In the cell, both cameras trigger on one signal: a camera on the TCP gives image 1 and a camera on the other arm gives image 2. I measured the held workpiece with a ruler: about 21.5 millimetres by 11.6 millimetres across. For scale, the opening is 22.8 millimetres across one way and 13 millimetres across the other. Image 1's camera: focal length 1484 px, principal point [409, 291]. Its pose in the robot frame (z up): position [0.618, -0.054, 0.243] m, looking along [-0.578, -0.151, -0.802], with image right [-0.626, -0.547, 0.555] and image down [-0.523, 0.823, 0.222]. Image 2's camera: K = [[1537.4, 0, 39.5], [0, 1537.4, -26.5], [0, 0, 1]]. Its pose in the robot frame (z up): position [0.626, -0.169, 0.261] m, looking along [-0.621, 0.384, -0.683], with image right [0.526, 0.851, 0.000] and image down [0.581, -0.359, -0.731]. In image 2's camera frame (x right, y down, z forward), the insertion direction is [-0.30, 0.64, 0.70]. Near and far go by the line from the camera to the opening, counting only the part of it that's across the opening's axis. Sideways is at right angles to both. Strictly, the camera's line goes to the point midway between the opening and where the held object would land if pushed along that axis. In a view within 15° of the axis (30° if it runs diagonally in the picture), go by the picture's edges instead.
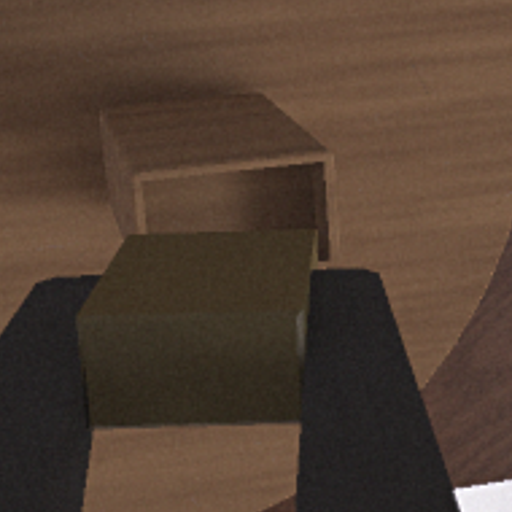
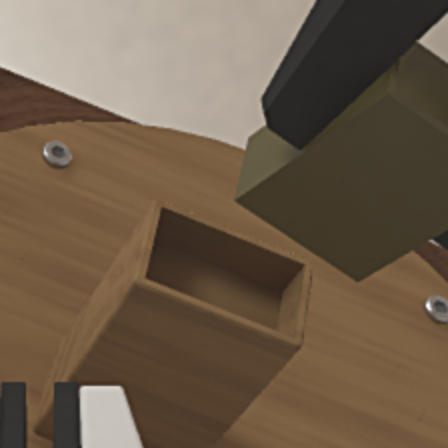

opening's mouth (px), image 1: [238, 221]
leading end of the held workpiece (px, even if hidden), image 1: [225, 278]
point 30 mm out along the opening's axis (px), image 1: [284, 286]
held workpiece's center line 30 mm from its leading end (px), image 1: [194, 367]
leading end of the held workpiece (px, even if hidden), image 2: [299, 211]
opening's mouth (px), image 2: [227, 271]
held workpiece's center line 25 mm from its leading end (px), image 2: [426, 128]
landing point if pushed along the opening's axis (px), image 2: [256, 266]
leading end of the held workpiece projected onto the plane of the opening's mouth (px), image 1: [207, 247]
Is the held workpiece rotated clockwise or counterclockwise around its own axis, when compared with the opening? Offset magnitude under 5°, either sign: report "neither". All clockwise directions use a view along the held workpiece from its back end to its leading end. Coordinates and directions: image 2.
neither
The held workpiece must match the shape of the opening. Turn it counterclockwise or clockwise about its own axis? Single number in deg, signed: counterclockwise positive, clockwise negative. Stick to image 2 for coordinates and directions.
2
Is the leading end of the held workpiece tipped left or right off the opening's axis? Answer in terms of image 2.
left
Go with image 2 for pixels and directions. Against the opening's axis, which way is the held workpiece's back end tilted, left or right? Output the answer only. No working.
right
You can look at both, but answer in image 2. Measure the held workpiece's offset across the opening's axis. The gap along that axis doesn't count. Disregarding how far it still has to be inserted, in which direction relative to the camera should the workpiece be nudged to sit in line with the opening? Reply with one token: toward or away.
toward
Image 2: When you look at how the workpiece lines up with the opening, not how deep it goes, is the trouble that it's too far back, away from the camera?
Yes
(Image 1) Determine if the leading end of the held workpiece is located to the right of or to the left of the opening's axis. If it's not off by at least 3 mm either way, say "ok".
left
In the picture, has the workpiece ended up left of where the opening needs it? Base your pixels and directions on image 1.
Yes
